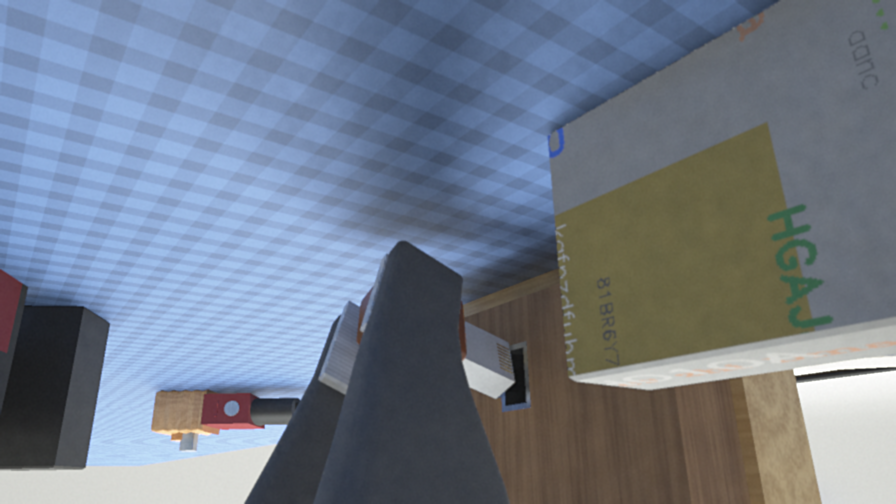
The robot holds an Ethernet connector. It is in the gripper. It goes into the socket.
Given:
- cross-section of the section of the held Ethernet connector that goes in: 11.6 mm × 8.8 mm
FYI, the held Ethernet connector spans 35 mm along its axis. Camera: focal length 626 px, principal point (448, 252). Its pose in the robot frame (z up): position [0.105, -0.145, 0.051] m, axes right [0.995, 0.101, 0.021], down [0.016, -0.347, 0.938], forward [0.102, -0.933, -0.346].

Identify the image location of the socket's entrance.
(514, 376)

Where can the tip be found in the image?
(503, 370)

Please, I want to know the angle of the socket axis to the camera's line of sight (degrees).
49°

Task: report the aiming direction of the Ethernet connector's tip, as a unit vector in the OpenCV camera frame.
[0.82, 0.44, 0.37]

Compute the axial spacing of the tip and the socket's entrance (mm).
2 mm

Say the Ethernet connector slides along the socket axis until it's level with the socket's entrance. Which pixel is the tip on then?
(509, 371)

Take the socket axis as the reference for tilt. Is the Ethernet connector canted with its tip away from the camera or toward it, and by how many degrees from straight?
Tip toward the camera, 7°

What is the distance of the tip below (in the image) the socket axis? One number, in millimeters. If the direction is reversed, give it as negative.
-1

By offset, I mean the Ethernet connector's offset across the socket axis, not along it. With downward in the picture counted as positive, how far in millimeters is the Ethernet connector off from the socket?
-1 mm

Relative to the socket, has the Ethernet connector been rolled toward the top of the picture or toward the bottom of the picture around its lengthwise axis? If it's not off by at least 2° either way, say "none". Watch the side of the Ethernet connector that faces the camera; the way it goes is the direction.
up

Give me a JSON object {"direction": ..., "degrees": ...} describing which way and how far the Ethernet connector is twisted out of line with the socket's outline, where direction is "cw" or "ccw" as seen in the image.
{"direction": "ccw", "degrees": 27}

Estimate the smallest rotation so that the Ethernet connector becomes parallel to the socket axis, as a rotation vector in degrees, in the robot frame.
[9, 15, -4]

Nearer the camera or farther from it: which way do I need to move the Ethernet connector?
Nearer the camera.

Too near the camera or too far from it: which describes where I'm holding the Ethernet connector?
Too far from it.

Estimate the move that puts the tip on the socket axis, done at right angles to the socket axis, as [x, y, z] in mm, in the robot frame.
[0.7, 1.2, 1.5]

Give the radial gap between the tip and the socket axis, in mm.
2 mm
